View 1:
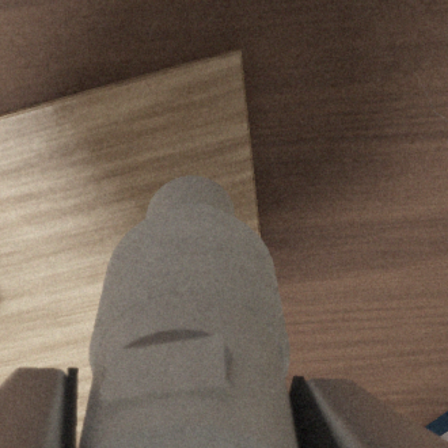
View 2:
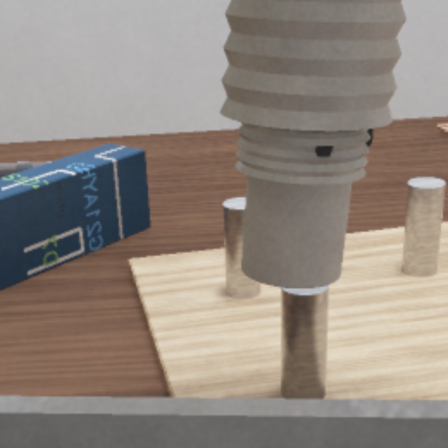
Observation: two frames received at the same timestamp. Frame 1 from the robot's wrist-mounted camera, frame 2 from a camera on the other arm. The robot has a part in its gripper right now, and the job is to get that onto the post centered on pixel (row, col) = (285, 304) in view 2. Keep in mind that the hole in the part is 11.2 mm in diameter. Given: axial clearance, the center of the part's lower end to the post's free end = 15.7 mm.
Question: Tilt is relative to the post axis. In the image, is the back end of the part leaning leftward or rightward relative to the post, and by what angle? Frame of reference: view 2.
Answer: Rightward, 5°
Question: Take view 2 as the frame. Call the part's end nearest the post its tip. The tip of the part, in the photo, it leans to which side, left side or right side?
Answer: left
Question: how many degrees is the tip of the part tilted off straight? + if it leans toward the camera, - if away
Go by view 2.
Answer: +4°
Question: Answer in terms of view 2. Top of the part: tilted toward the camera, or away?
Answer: Away
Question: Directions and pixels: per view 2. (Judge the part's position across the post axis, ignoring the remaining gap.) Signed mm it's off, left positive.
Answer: 3.0 mm
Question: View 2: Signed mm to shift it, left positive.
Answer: -3.0 mm
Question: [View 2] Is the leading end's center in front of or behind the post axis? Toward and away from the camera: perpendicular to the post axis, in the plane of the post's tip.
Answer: in front
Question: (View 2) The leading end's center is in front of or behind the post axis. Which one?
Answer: in front
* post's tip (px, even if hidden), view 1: (159, 305)
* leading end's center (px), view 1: (190, 219)
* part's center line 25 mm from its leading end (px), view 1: (188, 277)
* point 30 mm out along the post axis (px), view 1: (165, 370)
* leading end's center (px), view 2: (290, 271)
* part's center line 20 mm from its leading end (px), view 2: (300, 166)
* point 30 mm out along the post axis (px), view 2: (307, 155)
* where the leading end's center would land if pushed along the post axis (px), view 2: (289, 344)
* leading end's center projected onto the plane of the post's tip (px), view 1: (184, 194)
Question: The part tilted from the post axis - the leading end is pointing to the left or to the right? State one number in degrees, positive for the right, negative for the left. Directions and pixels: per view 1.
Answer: 5
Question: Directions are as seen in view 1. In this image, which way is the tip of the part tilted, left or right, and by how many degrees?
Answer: Right, 5 degrees
